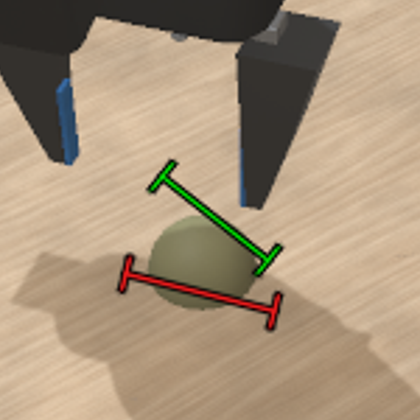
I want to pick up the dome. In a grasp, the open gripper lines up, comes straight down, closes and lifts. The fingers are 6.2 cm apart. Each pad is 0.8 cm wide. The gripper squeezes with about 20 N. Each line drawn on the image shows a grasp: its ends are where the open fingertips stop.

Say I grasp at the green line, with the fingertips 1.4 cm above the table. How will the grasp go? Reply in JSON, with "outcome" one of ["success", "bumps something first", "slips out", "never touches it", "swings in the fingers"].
{"outcome": "slips out"}
